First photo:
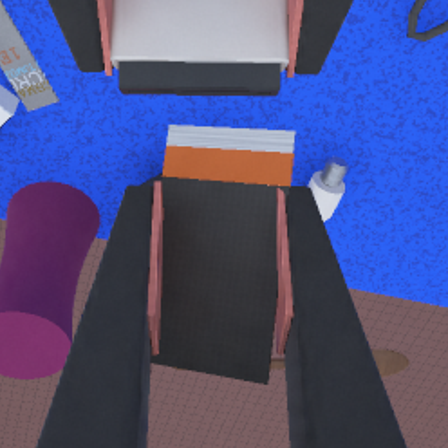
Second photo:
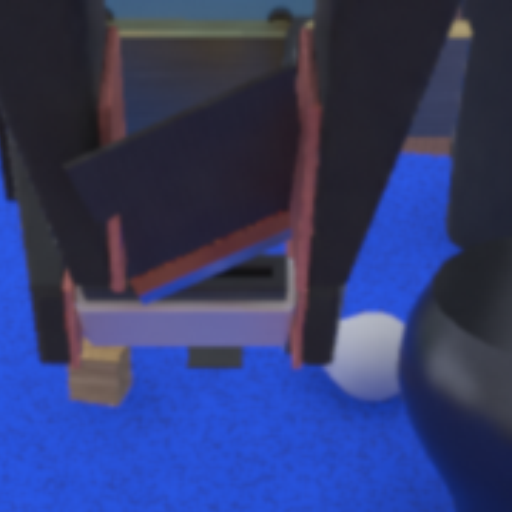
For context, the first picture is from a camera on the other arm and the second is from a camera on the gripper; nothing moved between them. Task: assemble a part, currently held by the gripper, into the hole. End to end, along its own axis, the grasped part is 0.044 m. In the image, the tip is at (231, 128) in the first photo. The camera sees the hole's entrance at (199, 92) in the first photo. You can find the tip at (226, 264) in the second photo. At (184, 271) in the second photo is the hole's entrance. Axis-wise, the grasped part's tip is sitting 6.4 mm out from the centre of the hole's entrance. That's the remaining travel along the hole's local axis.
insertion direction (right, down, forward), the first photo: [0.00, -0.99, 0.17]
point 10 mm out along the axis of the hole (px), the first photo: (199, 145)
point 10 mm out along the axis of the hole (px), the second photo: (182, 245)

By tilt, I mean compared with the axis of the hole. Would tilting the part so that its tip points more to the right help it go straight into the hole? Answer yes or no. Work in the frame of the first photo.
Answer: no

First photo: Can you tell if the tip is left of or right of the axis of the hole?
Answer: right

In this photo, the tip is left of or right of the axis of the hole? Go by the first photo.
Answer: right
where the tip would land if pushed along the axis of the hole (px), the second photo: (225, 280)
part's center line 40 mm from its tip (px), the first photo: (202, 348)
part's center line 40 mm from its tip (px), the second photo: (184, 133)
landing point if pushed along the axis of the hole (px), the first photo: (231, 94)

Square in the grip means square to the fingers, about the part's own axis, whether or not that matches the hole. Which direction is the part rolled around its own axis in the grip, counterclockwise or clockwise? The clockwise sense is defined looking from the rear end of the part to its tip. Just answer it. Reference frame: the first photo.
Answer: counterclockwise
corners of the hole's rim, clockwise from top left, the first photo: (130, 90), (269, 92), (268, 94), (130, 92)

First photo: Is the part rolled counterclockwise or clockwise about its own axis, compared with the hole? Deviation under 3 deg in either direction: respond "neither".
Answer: counterclockwise

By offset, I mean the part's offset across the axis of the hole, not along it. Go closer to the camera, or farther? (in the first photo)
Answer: Closer.
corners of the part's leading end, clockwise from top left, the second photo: (141, 298), (308, 223), (311, 230), (144, 305)
